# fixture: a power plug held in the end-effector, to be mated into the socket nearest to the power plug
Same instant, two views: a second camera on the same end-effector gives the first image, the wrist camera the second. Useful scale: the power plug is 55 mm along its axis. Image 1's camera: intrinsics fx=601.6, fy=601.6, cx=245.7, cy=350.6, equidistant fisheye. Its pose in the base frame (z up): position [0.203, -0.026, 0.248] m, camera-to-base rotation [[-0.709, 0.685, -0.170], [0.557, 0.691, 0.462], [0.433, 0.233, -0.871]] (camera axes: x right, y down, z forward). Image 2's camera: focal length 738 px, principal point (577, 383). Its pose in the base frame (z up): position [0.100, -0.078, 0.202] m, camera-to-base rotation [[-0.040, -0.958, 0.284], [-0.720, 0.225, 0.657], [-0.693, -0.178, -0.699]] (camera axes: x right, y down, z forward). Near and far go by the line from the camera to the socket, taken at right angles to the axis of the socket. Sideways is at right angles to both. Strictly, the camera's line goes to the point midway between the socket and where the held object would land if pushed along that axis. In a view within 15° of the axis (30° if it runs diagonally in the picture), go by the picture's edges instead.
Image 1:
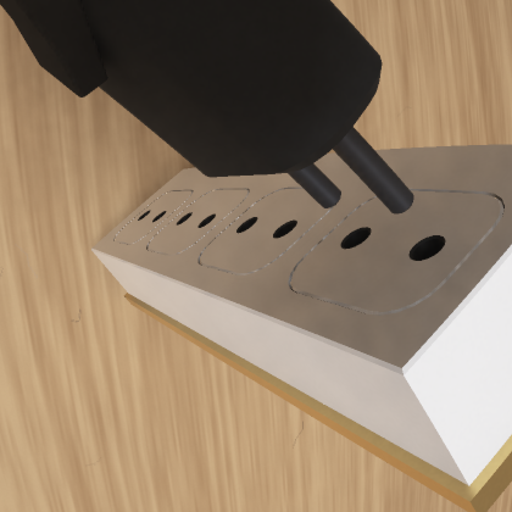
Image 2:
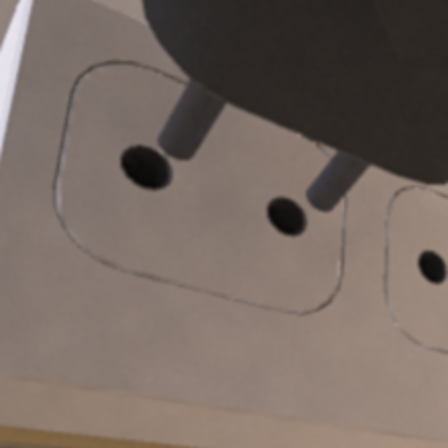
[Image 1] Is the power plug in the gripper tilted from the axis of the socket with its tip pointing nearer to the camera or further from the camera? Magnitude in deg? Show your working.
If it were straight, the power plug would be seen about 68° from end-on
It's seen about 61° from end-on
Its back end leans 68 - 61 = 7° nearer to the camera, so its tip points further from the camera
Answer: 7 degrees further
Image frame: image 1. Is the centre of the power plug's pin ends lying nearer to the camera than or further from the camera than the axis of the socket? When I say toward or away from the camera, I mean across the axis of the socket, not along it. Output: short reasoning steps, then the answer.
Image 1: tip at (366, 202), socket at (388, 242)
Image 2: tip at (251, 177), socket at (221, 193)
Let g be the gap along the axis, d the offset away from image 1's camera, and s the offset to the right in image 1
s ≈ 0.1 mm
In image 1 it looks 7.5 mm out along the axis: 0.89 g + 0.45 d = 7.5
In image 2 it looks 1.0 mm across the axis (down is positive): 1.0 d = 1.0
Solving: g = 7.9 mm, d = 1.0 mm
Answer: further
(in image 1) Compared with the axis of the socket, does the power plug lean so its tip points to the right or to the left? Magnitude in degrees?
11 degrees right
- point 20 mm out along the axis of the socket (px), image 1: (328, 143)
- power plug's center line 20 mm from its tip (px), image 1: (283, 118)
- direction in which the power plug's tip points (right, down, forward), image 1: [0.70, 0.52, 0.50]
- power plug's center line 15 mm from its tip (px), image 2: (304, 103)
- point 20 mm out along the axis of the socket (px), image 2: (287, 129)
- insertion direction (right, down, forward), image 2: [-0.72, 0.22, 0.66]
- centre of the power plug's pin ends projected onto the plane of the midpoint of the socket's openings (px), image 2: (227, 199)
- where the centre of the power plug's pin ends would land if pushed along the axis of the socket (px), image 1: (388, 239)
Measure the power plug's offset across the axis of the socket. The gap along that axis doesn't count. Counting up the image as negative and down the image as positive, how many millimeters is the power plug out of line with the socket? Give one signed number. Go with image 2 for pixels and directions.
+1.0 mm
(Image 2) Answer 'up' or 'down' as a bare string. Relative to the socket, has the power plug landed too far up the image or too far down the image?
down
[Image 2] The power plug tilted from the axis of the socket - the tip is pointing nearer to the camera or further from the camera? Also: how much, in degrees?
11 degrees nearer
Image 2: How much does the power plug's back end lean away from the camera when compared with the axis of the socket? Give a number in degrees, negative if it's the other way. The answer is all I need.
+11
